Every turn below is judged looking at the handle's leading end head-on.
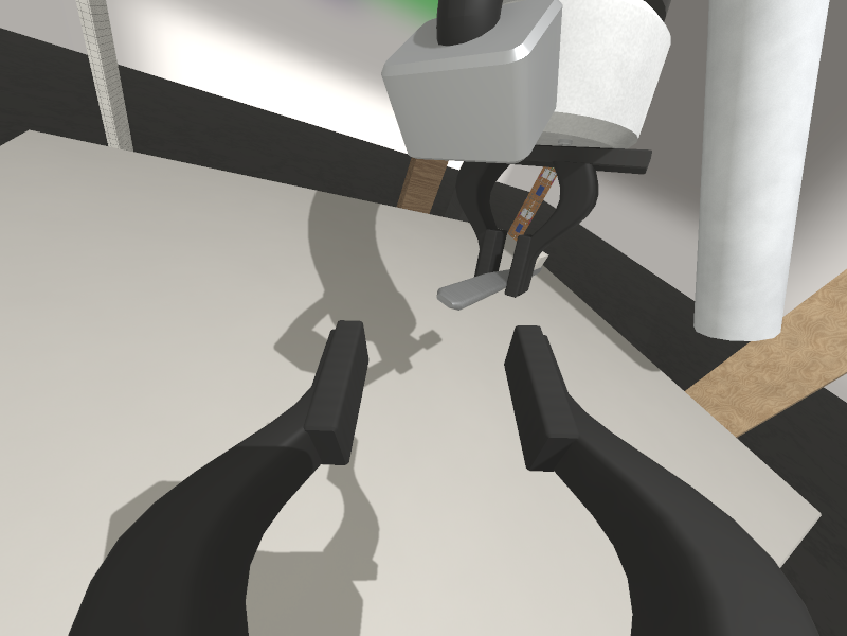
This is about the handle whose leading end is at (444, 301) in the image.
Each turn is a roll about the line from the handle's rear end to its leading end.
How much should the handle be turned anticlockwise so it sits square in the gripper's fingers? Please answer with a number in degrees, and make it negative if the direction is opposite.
19
